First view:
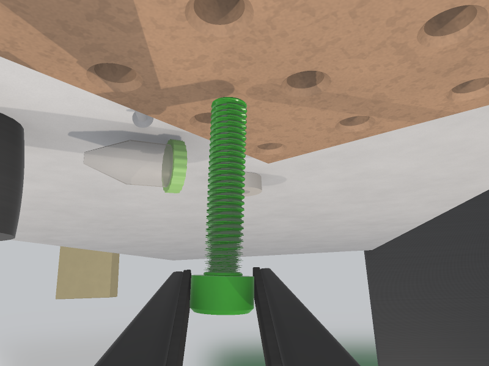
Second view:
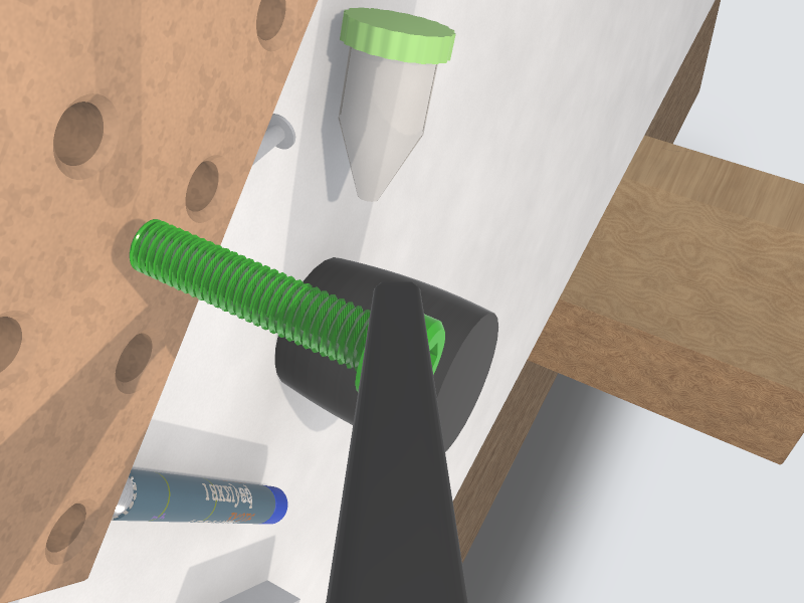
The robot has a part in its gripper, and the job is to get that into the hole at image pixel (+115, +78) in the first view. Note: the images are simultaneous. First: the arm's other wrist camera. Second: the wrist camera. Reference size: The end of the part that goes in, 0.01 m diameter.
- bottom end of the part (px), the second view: (146, 244)
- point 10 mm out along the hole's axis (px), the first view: (113, 113)

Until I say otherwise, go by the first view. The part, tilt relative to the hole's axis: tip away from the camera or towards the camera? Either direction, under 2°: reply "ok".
towards
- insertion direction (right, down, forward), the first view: [-0.04, -0.96, 0.26]

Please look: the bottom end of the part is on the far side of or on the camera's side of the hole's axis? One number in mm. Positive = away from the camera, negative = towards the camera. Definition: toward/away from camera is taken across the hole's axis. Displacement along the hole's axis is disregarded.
0.8

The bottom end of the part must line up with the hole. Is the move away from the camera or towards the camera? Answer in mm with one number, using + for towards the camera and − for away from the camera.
0.8
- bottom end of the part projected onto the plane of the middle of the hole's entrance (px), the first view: (228, 87)
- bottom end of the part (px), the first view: (229, 104)
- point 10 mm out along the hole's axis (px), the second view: (180, 381)
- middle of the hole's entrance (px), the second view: (140, 361)

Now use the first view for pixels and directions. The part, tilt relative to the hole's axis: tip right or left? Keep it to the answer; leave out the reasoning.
right

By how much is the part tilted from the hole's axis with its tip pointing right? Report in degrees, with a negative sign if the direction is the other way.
3
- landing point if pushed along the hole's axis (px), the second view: (123, 234)
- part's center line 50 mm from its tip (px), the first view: (222, 294)

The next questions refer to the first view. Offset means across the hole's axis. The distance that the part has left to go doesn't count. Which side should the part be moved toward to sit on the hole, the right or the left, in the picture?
left

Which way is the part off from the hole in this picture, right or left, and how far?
Right, 30.0 mm
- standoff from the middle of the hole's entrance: 5.2 mm

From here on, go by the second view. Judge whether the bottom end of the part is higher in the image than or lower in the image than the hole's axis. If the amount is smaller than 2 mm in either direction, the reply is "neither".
higher

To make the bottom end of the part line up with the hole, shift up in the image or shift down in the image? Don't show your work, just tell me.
down

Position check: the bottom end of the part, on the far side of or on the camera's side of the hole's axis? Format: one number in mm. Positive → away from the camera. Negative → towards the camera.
-22.6

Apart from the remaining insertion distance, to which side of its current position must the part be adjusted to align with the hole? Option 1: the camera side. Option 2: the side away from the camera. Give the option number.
2
